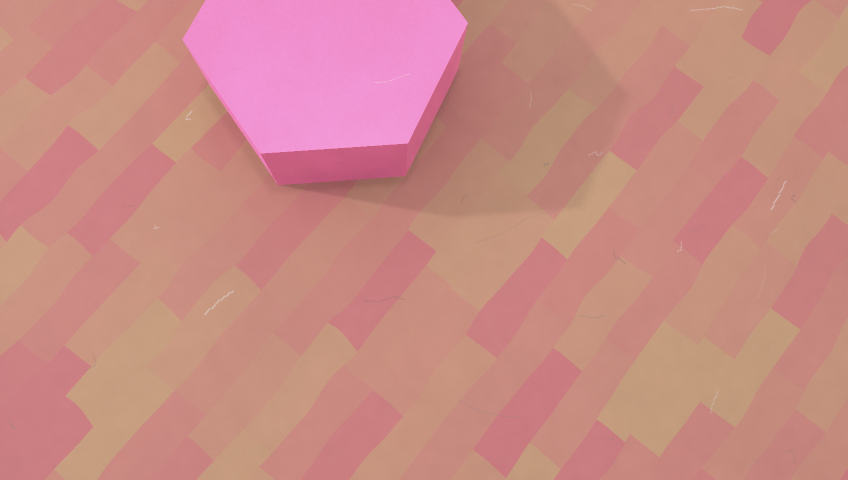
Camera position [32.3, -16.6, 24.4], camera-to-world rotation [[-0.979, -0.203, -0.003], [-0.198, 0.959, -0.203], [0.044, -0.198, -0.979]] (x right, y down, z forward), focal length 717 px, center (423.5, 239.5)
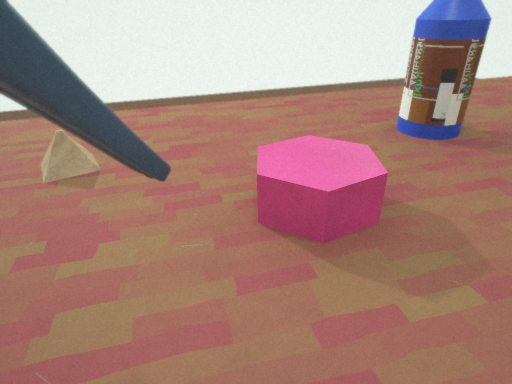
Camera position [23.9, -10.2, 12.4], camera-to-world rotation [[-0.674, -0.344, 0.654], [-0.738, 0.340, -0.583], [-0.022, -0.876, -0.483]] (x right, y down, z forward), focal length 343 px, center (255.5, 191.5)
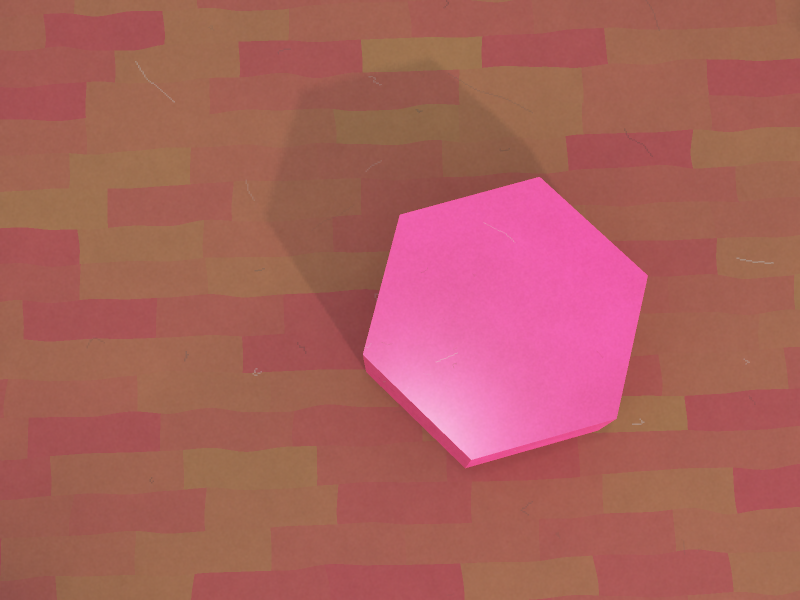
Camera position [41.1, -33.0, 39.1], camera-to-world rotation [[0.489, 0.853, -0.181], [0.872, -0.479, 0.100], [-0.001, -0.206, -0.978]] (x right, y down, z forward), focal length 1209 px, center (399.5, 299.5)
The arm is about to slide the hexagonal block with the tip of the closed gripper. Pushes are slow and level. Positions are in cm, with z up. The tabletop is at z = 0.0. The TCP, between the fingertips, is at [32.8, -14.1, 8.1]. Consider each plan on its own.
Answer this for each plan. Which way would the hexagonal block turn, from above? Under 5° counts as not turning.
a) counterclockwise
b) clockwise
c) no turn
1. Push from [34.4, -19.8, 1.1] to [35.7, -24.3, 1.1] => c
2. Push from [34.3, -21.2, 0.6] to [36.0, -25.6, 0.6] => c
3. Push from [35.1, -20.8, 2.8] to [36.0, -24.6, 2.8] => c
